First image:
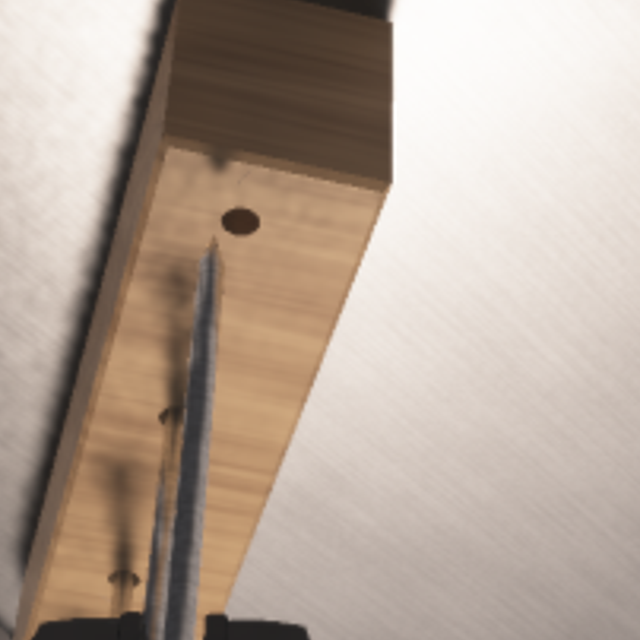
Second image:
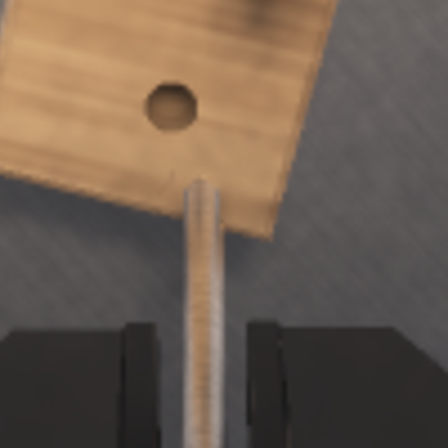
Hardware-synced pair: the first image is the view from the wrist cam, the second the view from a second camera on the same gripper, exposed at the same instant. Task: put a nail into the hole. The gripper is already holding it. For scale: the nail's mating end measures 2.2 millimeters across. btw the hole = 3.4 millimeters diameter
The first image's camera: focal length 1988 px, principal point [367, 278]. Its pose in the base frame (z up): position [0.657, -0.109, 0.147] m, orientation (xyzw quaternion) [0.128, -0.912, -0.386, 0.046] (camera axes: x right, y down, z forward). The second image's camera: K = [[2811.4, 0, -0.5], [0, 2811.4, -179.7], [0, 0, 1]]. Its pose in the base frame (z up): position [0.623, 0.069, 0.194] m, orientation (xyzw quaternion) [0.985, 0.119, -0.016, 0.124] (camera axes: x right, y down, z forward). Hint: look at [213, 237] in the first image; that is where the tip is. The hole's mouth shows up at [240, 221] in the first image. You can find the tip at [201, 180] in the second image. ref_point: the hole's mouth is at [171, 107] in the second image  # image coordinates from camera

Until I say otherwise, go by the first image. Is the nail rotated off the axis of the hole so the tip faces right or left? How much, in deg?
0°
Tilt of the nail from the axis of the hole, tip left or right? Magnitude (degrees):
0°
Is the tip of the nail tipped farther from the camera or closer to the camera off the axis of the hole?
closer
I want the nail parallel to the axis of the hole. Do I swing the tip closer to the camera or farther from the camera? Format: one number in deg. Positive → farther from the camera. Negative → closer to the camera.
+2
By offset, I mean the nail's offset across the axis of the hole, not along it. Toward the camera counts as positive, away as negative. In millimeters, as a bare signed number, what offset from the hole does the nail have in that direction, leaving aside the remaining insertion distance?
3
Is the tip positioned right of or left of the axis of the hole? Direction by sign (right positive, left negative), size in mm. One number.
-2
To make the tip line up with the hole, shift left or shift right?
right
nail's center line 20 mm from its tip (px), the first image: [197, 427]
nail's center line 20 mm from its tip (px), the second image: [203, 295]
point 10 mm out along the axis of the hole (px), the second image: [171, 163]
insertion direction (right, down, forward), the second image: [0.06, -0.24, 0.97]
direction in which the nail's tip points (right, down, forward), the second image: [0.07, -0.20, 0.98]
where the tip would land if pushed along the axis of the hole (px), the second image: [200, 151]
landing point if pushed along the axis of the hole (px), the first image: [217, 196]
